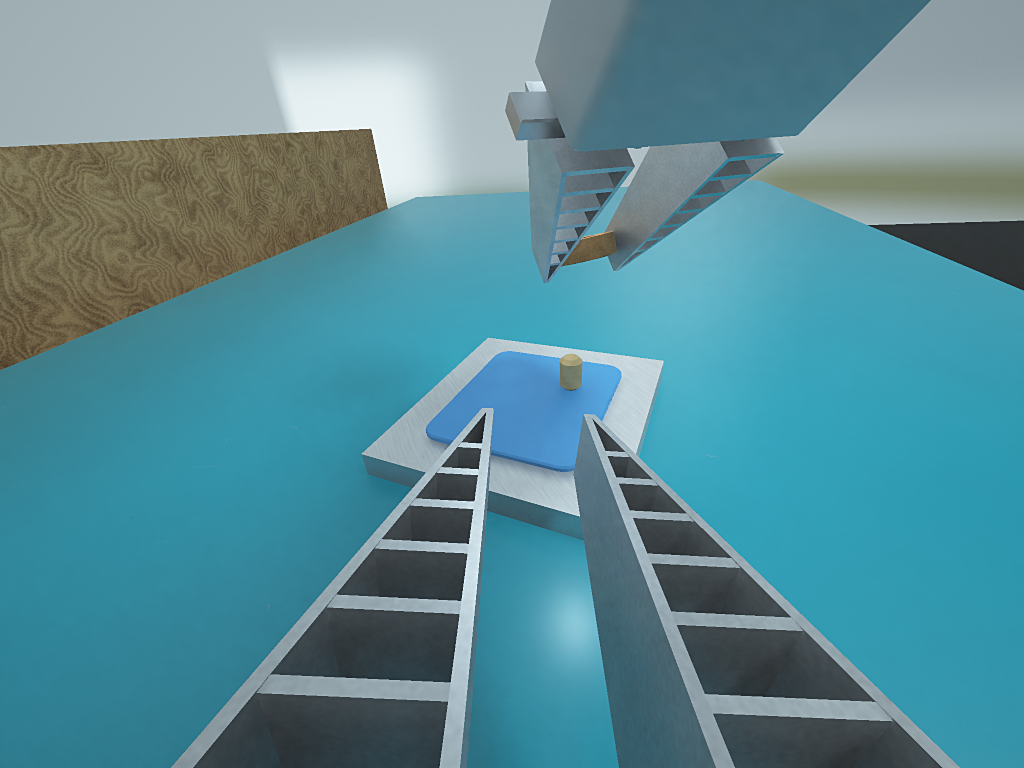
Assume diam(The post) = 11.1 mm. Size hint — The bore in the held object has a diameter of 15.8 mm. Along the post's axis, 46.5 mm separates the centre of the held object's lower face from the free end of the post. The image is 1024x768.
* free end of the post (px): (571, 357)
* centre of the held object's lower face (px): (579, 260)
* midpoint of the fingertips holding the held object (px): (575, 260)
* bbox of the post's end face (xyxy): [563, 353, 578, 360]
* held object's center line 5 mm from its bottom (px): (577, 248)
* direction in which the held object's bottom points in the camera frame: [0.22, 0.93, 0.31]
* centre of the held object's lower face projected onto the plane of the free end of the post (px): (578, 355)
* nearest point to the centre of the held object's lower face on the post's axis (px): (571, 261)
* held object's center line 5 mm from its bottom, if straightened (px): (579, 248)
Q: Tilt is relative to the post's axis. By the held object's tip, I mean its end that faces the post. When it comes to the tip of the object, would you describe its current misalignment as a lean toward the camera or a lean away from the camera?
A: Toward
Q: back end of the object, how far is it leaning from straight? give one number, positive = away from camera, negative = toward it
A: +11°
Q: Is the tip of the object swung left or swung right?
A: It's swung right.
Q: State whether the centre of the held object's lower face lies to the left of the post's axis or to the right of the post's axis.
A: right
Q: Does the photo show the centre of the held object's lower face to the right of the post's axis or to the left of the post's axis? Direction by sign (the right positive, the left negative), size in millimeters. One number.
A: +3.5
